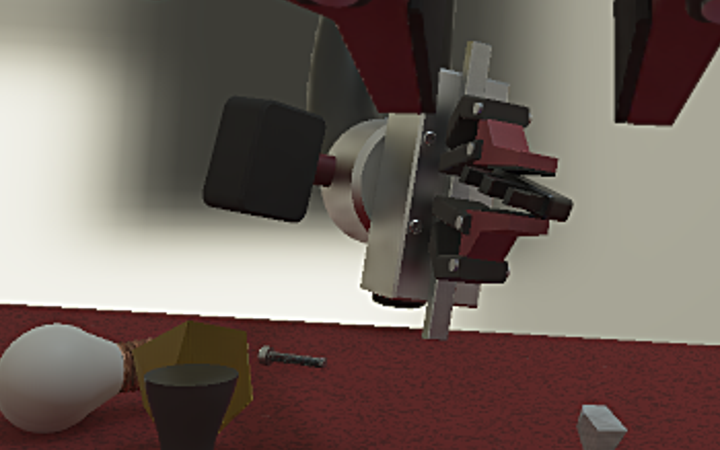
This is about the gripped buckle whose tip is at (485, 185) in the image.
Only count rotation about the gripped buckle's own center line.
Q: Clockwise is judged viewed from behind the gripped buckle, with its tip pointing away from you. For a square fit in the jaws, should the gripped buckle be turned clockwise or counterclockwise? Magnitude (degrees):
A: Clockwise, 17°
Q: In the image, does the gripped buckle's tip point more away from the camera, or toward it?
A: Toward
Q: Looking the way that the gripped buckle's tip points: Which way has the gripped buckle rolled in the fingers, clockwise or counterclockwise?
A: Counterclockwise
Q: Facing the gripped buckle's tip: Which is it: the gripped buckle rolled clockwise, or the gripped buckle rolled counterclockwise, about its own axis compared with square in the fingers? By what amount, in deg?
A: Clockwise, 17°
